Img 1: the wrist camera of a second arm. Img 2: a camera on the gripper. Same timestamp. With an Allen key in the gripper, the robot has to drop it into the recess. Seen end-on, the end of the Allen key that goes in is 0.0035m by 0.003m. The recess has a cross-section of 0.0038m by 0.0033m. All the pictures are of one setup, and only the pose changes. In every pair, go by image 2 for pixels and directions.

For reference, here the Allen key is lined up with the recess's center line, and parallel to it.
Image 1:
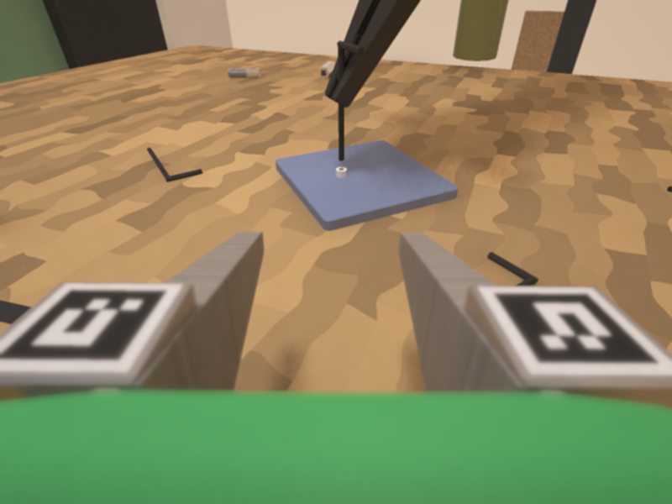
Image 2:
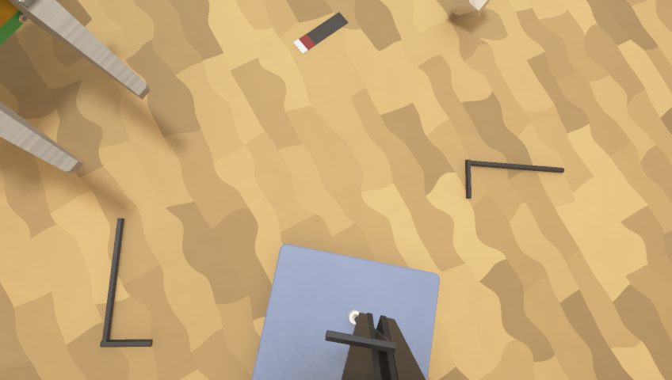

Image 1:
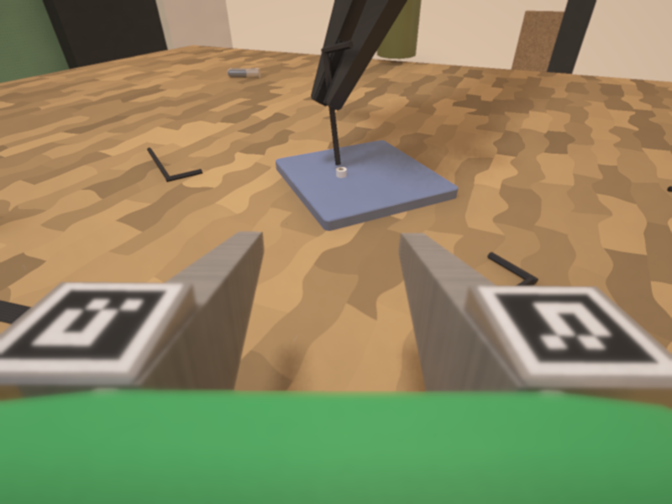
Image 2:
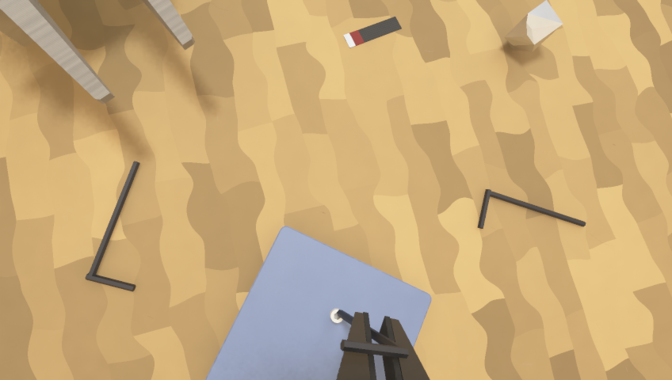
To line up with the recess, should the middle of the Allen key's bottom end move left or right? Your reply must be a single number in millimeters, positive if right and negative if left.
-0.8
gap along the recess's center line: 3.3 mm

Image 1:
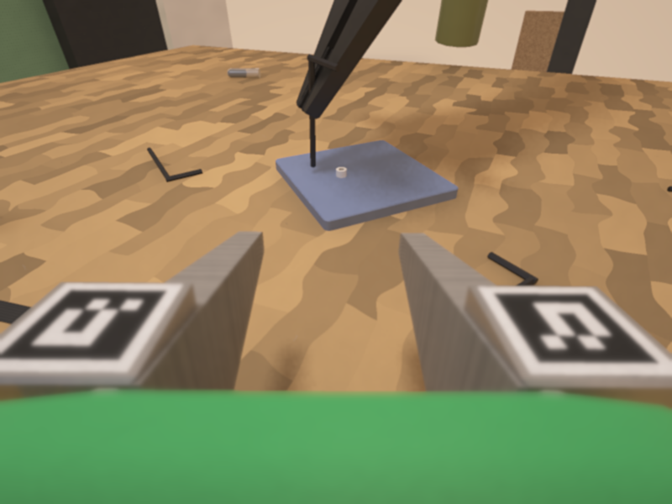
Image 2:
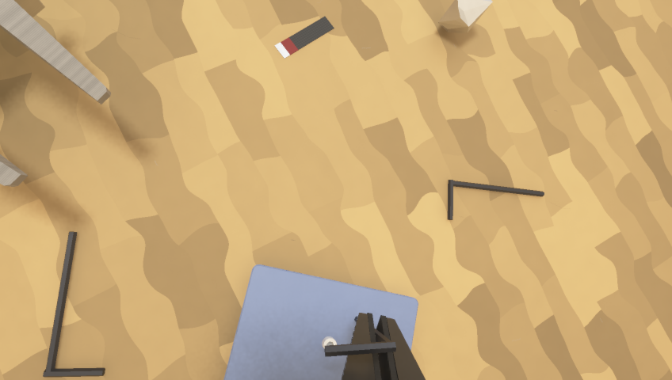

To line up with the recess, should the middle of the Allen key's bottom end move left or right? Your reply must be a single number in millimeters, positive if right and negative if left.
-13.7
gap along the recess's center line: 0.3 mm

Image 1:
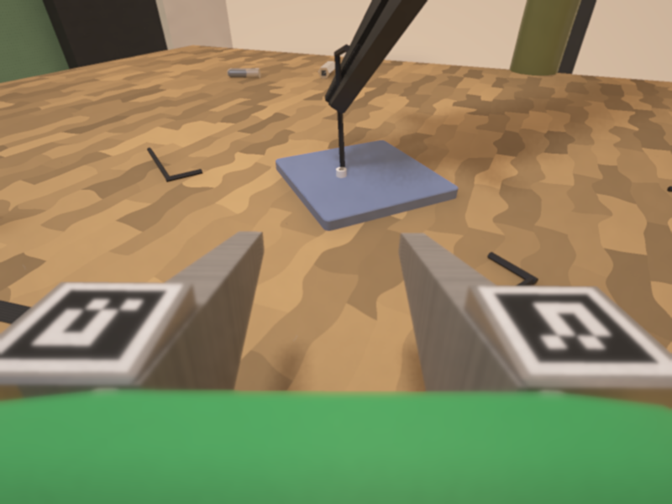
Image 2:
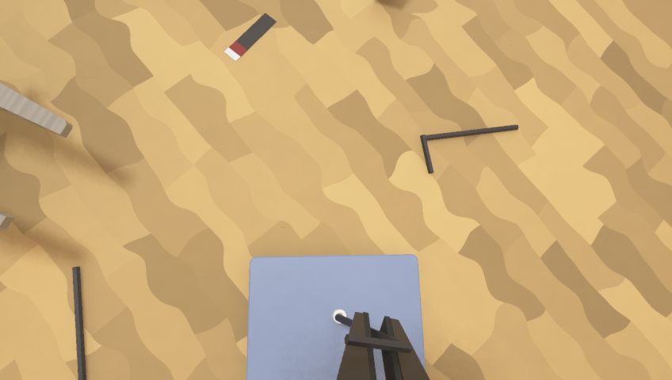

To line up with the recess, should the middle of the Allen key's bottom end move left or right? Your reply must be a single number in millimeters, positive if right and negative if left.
1.4
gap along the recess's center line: 1.8 mm
